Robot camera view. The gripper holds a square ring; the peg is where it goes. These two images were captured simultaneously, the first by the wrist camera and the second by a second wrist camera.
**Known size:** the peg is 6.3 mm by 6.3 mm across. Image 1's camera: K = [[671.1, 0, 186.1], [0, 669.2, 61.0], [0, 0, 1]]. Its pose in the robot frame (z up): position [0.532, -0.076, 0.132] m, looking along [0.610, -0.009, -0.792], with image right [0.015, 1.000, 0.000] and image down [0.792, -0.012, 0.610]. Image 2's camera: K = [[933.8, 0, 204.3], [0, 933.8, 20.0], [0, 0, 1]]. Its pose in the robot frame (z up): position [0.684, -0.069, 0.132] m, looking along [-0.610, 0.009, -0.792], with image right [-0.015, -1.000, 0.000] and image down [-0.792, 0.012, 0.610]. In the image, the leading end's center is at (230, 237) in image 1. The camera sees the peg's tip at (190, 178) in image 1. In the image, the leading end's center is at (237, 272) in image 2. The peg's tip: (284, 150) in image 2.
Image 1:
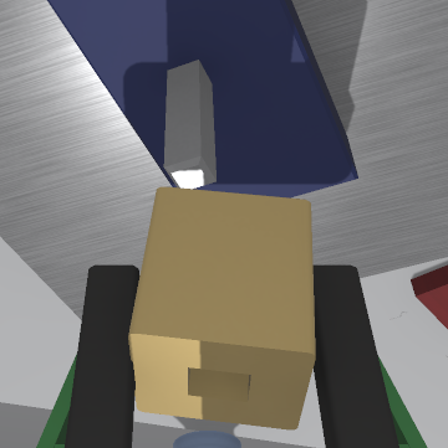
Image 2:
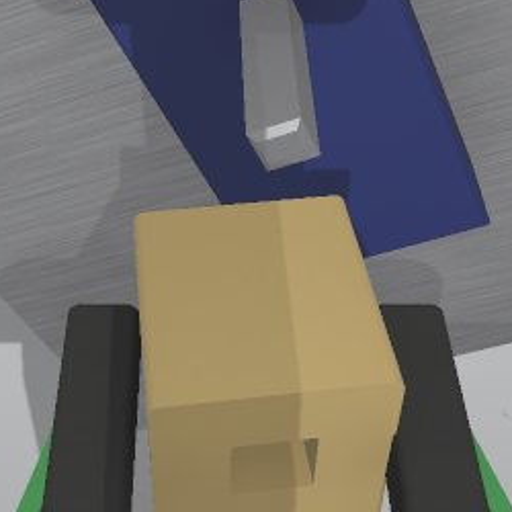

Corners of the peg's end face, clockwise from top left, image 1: (170, 173), (198, 164), (209, 183), (183, 191)
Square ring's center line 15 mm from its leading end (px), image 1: (221, 342)
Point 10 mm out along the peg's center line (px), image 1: (190, 230)
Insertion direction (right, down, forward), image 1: [0.00, -0.61, 0.79]
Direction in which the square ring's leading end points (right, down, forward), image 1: [0.12, -0.64, 0.76]
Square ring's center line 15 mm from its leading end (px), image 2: (262, 409)
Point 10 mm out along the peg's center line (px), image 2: (290, 222)
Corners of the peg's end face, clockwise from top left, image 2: (256, 143), (296, 130), (311, 158), (272, 170)
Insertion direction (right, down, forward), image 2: [0.00, -0.61, 0.79]
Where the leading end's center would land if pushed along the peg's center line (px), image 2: (234, 171)
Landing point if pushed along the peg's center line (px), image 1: (225, 164)
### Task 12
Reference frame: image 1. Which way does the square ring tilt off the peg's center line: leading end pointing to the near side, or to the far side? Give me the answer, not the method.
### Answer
Near side
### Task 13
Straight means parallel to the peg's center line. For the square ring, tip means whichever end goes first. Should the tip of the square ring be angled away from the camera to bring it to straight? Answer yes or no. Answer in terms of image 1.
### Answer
yes
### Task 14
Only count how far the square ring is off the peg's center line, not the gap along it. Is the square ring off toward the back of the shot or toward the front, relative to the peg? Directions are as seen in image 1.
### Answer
Toward the front
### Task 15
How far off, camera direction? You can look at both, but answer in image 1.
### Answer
2.9 mm too close to the camera.
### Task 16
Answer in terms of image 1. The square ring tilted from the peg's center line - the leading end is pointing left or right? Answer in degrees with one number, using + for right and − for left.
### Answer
7
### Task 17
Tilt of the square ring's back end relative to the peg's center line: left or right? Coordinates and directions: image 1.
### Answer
Left
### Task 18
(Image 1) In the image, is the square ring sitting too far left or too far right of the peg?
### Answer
Right
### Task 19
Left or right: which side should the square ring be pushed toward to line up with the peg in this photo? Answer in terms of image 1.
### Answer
left
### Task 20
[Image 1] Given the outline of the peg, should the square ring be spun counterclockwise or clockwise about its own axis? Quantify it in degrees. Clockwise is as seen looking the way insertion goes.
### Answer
24 degrees counterclockwise
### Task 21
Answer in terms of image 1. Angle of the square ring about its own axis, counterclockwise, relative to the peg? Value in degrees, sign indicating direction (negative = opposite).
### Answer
-24
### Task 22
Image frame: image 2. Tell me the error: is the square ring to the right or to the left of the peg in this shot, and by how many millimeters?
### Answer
To the left, 5.6 millimeters
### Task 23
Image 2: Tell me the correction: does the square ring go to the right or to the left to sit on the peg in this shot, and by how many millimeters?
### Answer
To the right, 5.6 millimeters
